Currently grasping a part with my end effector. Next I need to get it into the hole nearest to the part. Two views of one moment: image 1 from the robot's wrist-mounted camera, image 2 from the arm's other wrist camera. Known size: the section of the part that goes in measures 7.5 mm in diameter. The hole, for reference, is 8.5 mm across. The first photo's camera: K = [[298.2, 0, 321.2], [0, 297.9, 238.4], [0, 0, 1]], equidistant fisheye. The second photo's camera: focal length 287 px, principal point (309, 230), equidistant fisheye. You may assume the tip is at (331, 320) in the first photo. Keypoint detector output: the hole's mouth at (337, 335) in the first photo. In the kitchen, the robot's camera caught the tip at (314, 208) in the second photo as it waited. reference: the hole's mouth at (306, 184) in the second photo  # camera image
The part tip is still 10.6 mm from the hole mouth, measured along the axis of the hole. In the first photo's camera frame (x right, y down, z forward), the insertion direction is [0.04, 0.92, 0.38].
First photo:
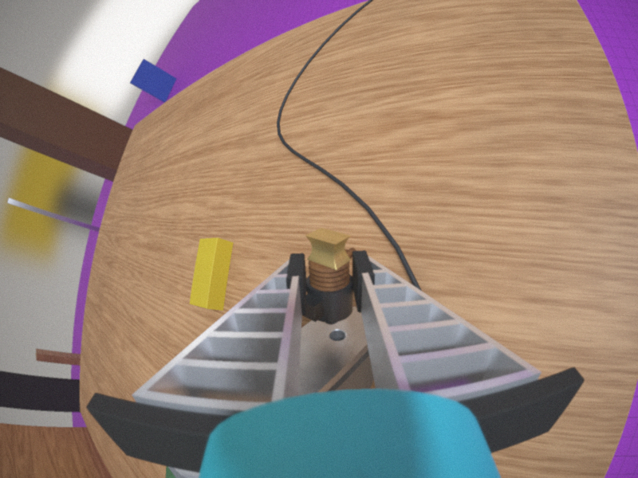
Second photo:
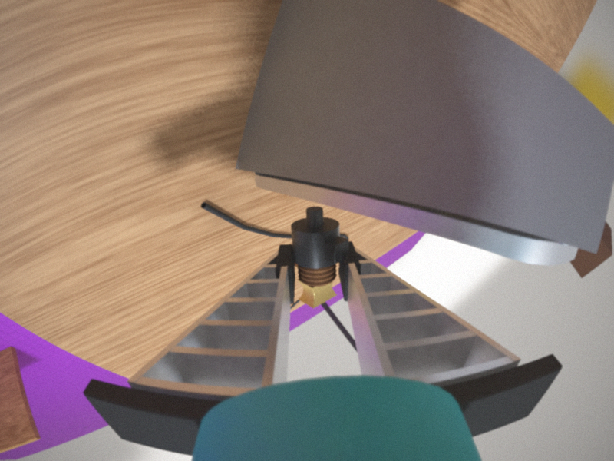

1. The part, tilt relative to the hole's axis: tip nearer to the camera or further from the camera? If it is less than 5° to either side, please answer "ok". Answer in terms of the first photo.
ok

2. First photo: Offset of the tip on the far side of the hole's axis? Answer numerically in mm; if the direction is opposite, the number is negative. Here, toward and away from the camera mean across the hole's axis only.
-0.6

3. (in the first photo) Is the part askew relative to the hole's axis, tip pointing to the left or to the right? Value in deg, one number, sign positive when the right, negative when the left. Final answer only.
0.2

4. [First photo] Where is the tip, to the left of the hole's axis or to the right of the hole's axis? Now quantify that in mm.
3.0 mm left

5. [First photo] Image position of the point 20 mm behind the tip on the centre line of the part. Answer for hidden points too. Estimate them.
(329, 286)

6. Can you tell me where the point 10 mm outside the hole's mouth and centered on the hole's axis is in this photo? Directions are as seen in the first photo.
(337, 319)

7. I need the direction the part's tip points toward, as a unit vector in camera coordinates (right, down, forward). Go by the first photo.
[0.05, 0.92, 0.40]

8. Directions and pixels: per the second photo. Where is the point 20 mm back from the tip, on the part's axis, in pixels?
(316, 251)

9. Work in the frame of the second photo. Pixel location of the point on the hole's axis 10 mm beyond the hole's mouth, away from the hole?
(307, 207)

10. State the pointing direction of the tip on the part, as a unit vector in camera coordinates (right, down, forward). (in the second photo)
[-0.05, -0.94, -0.35]

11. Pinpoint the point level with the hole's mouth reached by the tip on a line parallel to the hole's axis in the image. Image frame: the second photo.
(313, 184)

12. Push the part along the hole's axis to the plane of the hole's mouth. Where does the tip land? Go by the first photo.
(331, 335)

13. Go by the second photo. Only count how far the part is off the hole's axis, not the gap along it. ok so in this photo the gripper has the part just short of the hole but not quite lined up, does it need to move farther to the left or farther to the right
farther to the left

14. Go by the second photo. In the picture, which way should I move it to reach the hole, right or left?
left
